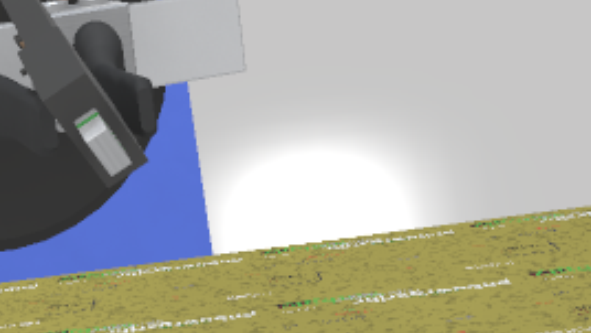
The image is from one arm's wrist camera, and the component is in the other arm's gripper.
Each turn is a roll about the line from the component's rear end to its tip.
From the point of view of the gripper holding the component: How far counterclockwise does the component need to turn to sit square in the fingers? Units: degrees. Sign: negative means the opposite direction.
29
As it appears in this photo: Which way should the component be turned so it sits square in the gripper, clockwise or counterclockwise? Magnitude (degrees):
29 deg clockwise
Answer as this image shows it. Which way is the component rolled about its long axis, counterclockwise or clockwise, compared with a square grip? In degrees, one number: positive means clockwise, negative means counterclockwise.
-29
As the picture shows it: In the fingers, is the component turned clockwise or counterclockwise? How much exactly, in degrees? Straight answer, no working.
29 deg counterclockwise
